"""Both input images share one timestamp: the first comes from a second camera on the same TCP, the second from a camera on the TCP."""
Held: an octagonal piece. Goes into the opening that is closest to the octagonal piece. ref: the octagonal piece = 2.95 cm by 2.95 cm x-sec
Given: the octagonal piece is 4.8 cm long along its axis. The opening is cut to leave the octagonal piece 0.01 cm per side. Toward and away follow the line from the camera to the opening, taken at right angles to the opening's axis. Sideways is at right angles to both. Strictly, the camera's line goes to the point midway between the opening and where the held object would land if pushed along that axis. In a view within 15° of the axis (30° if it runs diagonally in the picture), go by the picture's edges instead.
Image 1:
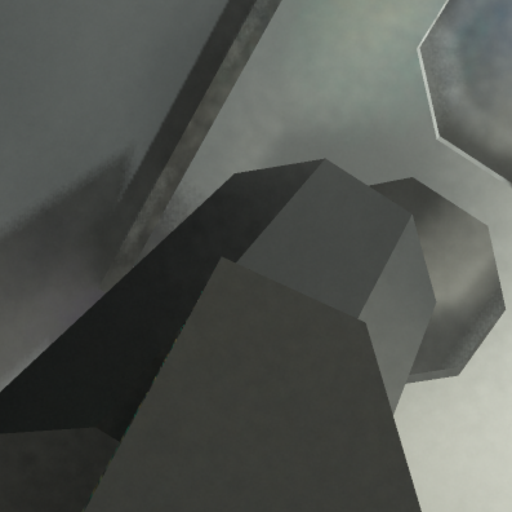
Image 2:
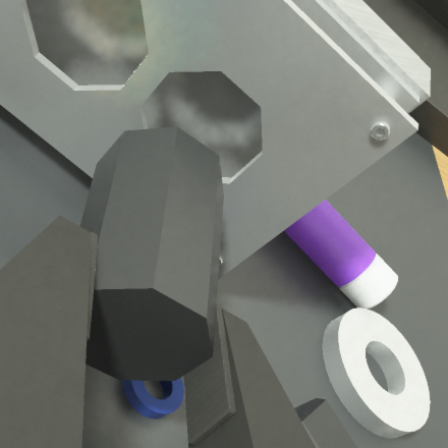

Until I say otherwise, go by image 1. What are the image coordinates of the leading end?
(314, 272)

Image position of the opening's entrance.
(393, 286)

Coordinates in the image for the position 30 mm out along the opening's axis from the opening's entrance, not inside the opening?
(347, 381)

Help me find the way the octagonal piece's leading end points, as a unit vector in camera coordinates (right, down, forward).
[0.20, -0.40, 0.89]

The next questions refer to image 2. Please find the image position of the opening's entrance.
(200, 130)

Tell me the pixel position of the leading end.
(160, 180)

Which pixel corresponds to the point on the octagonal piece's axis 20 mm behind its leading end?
(151, 237)

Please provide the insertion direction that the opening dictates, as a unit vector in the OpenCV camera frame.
[0.31, -0.67, 0.67]

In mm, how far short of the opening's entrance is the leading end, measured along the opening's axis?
12.4 mm

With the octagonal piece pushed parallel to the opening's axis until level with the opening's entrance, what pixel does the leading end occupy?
(174, 153)

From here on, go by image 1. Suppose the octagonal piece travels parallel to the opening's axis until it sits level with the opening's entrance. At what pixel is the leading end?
(337, 244)

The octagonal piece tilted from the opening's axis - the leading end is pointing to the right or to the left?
Right

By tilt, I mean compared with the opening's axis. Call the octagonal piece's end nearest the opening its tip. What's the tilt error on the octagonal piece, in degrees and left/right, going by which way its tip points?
5° right

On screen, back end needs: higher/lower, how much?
Higher, 11°

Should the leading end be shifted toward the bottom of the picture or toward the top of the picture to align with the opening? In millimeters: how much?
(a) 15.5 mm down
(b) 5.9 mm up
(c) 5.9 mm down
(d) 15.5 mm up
c

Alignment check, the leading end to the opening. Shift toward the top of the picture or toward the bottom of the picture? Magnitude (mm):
5.9 mm down

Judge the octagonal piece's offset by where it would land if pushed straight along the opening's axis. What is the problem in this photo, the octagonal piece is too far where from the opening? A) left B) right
A

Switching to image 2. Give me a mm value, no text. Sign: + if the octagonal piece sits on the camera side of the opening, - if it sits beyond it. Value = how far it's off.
-9.5

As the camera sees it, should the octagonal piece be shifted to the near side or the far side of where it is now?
the near side
